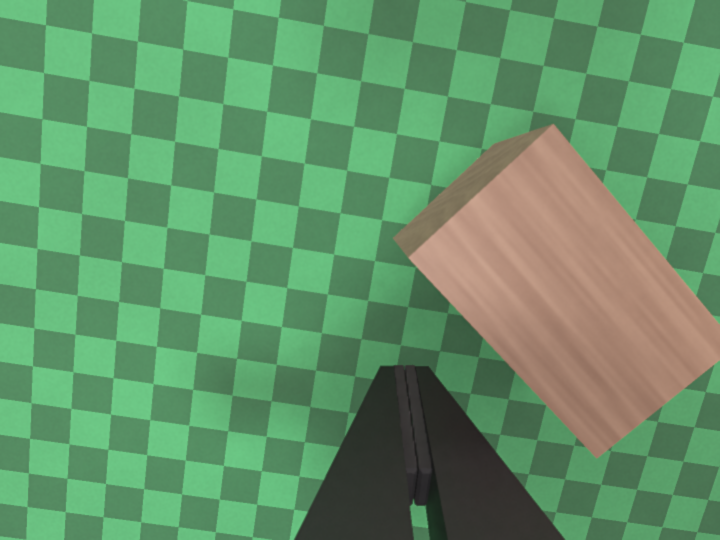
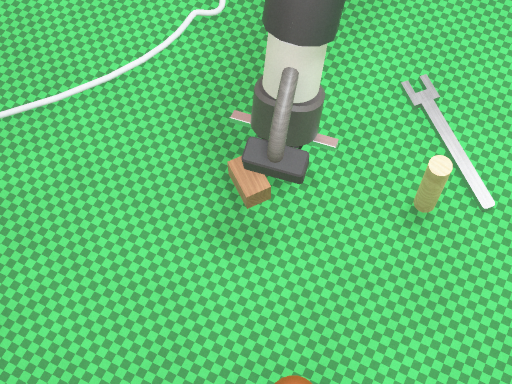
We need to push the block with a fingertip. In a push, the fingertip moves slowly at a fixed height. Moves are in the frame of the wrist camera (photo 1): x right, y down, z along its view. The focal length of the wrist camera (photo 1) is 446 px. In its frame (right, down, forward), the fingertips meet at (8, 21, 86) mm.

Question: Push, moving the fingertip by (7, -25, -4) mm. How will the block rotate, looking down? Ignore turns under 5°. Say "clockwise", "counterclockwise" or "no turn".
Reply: clockwise

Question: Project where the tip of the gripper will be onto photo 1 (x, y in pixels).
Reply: (440, 249)

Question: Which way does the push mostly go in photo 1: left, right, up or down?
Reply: up

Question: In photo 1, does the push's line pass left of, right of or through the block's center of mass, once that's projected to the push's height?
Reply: Left of it

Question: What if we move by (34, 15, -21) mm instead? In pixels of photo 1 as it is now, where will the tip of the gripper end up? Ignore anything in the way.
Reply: (646, 521)

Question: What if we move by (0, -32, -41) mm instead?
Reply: (440, 164)

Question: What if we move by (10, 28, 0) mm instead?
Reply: (454, 523)
